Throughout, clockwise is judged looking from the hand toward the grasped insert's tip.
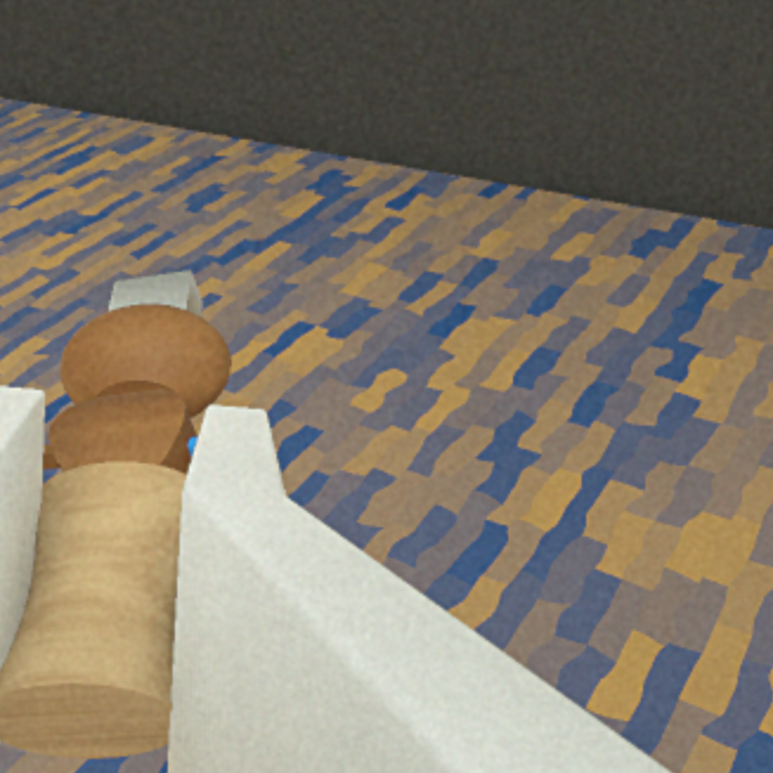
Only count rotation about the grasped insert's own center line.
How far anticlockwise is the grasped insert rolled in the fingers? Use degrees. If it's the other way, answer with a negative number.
15.1
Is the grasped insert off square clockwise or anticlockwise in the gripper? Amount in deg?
15.1° anticlockwise
